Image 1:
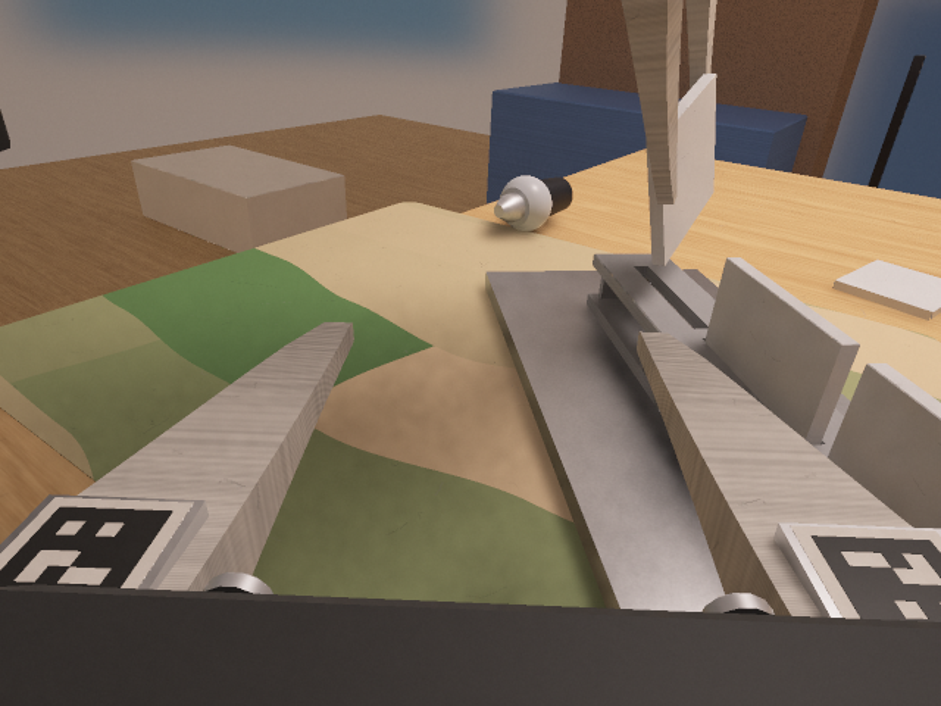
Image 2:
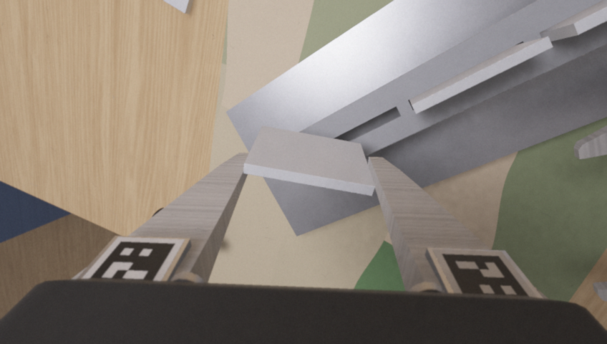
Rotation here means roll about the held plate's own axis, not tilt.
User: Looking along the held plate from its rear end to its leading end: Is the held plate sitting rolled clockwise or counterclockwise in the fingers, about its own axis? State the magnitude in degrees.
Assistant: 9° clockwise
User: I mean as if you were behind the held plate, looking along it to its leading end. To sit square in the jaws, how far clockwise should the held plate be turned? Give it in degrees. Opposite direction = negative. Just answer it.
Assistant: -9
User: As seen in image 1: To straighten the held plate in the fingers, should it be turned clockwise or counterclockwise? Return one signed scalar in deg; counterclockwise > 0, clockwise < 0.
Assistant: 9
